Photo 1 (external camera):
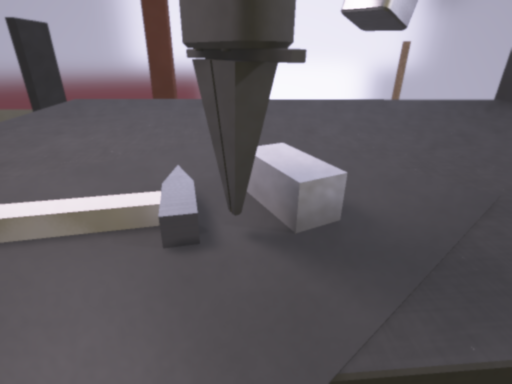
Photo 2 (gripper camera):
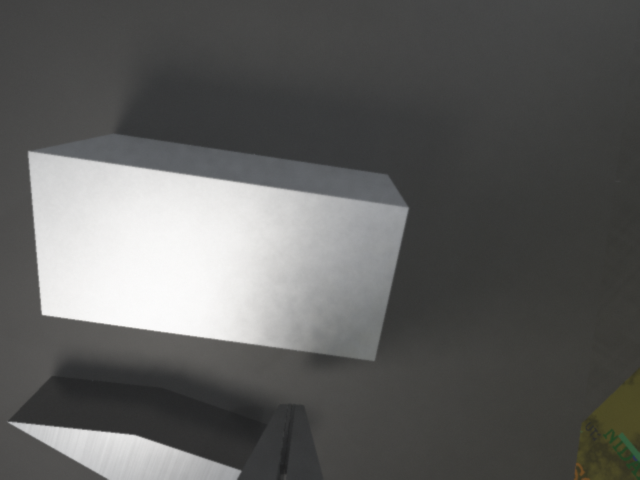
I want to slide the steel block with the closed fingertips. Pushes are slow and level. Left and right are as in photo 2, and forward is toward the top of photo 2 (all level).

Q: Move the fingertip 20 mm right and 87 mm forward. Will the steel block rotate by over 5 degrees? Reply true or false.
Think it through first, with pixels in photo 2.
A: The push goes from (292, 408) to (352, 177).
In photo 2, it goes mostly up.
The center of mass is at (232, 237). Projected to the push's height, it's at (234, 233).
The push's line passes right of the center of mass.
Pushing up, right of the center of mass, turns it counterclockwise.
Answer: true

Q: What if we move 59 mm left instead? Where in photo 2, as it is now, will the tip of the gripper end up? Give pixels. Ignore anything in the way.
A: (135, 405)

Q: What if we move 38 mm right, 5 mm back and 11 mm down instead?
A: (391, 401)

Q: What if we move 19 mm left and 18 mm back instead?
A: (244, 445)

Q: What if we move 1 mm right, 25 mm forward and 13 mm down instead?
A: (296, 330)
